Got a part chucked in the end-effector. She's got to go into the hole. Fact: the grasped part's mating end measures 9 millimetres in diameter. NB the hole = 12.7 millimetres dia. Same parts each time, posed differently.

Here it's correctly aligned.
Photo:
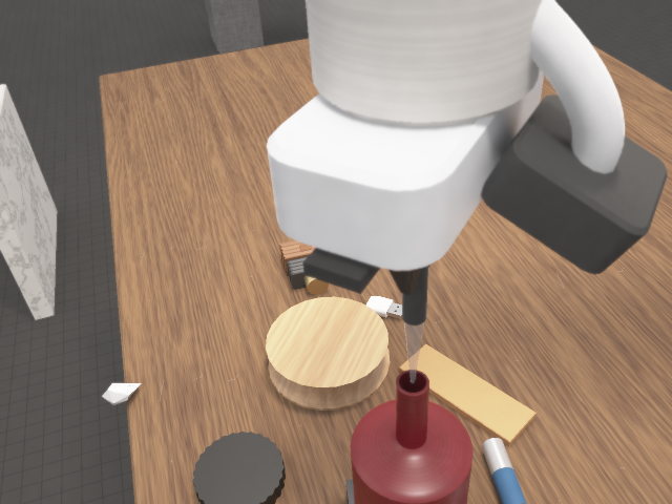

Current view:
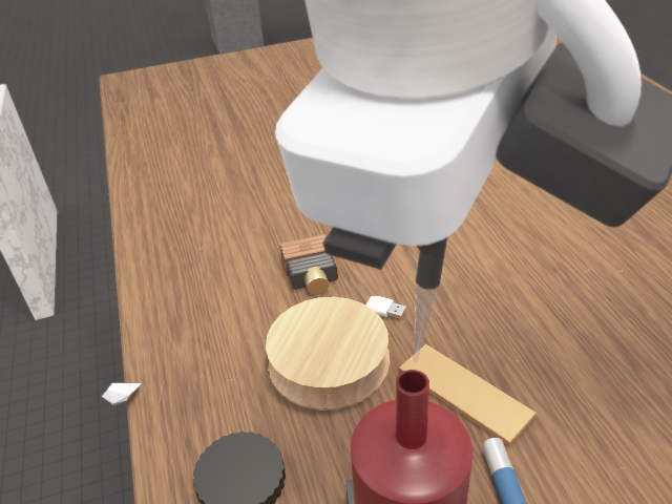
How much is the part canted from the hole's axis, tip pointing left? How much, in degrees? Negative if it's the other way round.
+6

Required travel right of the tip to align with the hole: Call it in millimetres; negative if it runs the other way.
-1

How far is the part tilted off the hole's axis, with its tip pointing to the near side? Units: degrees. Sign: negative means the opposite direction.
+10
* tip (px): [415, 361]
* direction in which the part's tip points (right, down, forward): [-0.06, 0.86, 0.50]

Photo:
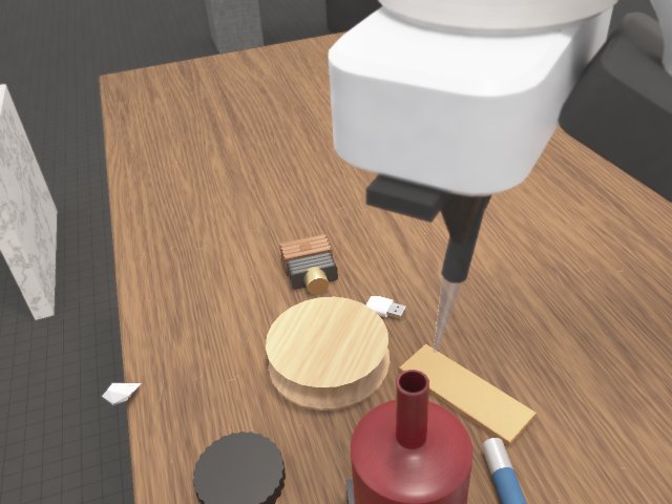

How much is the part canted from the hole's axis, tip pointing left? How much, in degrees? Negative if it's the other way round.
+8

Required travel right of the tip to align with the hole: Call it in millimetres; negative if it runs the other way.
-9

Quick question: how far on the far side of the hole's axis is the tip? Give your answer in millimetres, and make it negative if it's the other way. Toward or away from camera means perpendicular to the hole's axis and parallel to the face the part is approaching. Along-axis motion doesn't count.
-4

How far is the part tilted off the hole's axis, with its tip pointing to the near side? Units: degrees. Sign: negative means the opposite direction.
+4
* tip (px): [435, 351]
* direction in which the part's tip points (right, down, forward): [-0.08, 0.80, 0.60]

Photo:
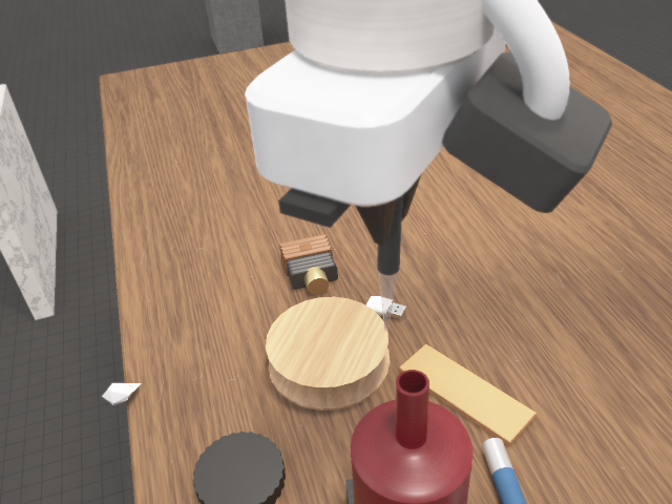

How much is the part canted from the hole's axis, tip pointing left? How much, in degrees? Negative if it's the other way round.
+2

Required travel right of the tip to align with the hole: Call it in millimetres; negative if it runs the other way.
+13

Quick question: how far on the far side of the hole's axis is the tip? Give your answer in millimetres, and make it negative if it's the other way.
+29

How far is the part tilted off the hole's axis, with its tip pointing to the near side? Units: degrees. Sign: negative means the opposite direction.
-2
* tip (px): [386, 329]
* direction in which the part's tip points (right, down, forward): [0.03, 0.74, 0.67]

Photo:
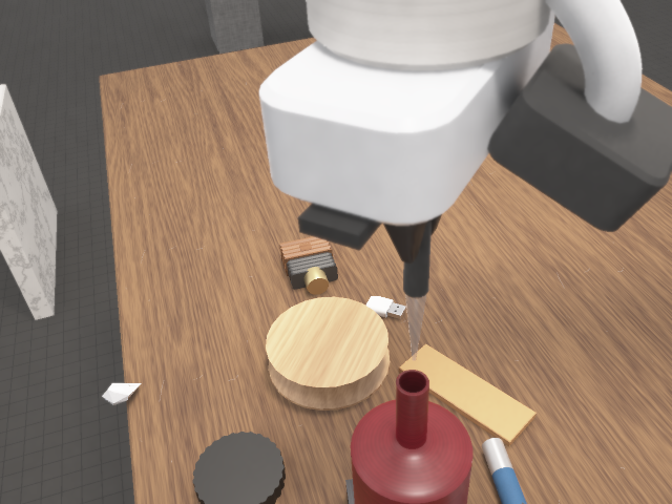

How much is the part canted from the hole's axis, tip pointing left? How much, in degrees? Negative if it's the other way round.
0

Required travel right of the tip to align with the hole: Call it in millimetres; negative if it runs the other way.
0

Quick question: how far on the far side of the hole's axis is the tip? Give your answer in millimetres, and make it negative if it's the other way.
-1

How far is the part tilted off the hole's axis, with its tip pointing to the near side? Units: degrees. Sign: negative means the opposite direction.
0
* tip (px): [414, 359]
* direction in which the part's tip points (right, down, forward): [0.06, 0.77, 0.63]

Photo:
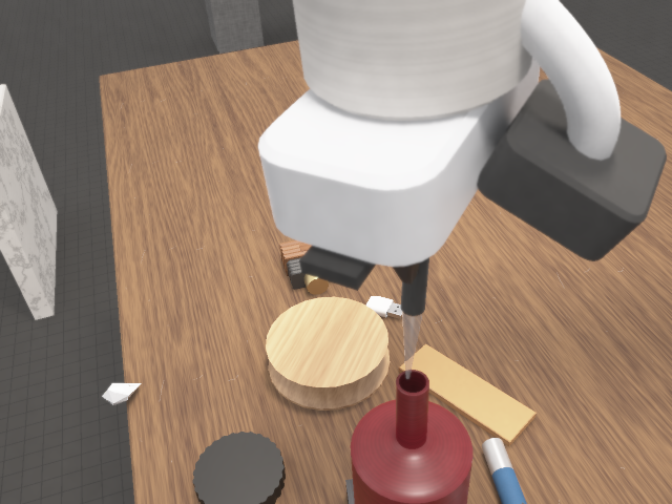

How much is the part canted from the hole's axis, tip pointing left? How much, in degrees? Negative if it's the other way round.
+2

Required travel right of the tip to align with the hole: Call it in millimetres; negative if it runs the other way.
+2

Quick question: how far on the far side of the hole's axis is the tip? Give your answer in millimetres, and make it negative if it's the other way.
-1

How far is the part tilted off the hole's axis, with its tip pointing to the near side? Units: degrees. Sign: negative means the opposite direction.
+3
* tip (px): [407, 377]
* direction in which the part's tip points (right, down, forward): [0.02, 0.80, 0.60]

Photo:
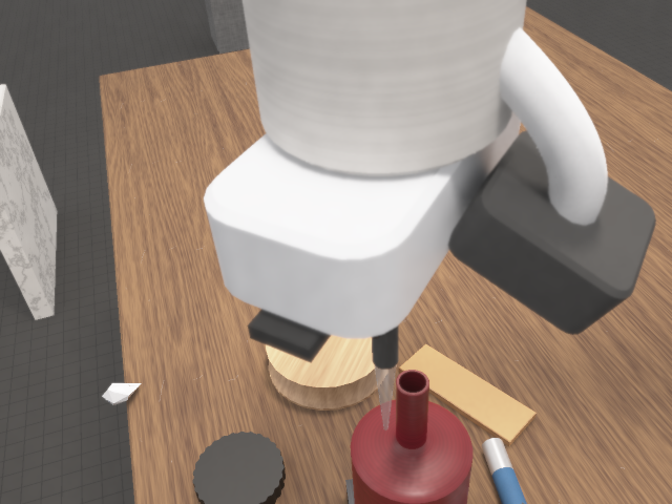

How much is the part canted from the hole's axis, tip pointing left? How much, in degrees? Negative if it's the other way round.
0

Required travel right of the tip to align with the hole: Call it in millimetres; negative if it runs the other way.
+12

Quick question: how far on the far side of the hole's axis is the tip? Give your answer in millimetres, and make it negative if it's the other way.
-28

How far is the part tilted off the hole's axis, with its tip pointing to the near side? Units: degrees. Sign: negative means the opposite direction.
+2
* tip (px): [385, 428]
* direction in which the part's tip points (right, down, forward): [0.05, 0.80, 0.60]

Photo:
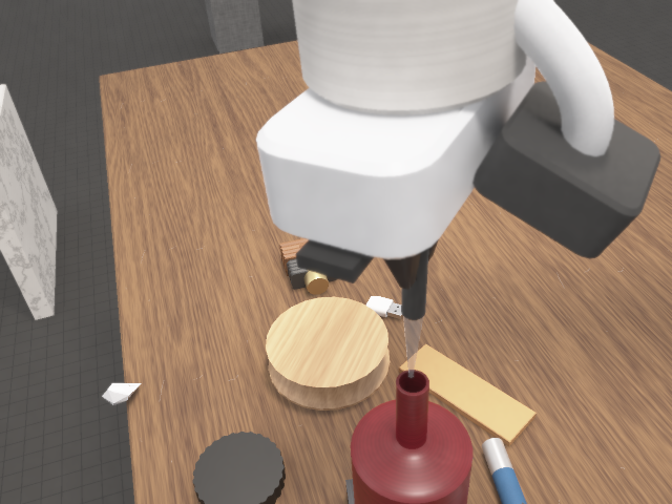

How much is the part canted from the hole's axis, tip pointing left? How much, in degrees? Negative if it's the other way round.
+1

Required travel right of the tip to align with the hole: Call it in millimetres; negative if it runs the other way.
+1

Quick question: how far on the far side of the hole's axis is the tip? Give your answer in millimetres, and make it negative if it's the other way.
+2

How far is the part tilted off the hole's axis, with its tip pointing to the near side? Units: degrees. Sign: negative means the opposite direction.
0
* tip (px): [411, 376]
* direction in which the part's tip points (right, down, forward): [0.05, 0.77, 0.64]
